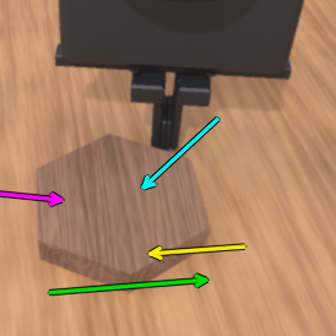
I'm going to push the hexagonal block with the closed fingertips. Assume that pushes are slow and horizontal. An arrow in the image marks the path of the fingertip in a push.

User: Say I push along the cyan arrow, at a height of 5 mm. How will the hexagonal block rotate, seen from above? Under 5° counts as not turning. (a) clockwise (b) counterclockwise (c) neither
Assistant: c
